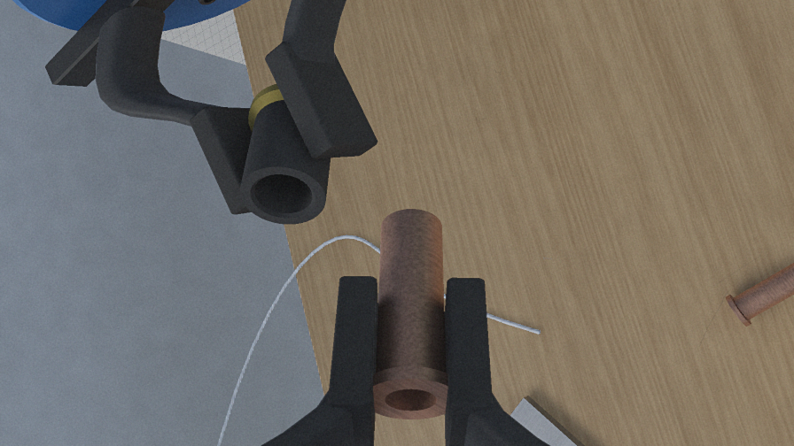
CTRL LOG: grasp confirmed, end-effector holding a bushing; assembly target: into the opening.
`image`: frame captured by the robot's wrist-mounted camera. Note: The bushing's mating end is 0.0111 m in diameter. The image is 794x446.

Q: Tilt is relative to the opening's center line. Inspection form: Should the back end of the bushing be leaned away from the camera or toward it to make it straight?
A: The back end should be leaned 3° toward the camera.
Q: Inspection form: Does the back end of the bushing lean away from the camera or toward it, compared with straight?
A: The back end leans 3° away from the camera.
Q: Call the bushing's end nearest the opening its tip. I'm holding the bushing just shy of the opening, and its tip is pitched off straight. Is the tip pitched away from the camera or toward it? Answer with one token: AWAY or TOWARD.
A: TOWARD
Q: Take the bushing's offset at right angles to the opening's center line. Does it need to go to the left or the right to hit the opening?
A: left
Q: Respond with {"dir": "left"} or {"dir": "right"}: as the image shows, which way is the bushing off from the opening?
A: {"dir": "right"}
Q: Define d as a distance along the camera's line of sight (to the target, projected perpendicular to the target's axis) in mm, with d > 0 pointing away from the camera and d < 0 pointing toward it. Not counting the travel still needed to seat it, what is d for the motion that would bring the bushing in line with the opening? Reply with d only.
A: 6.9
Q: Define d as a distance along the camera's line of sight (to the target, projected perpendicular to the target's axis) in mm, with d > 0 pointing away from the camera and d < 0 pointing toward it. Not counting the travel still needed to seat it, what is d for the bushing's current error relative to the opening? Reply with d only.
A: -6.9
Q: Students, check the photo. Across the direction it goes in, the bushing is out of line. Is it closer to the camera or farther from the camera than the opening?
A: Closer
